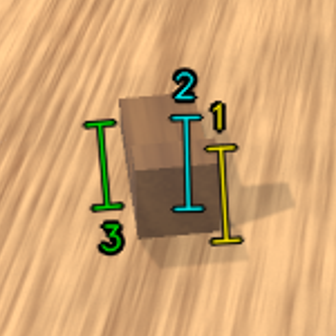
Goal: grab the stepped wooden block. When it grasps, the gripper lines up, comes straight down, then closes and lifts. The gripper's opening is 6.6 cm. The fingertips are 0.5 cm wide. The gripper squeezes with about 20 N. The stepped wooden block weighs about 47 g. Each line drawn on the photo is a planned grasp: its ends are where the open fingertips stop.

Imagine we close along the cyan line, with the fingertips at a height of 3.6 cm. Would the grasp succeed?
Yes.
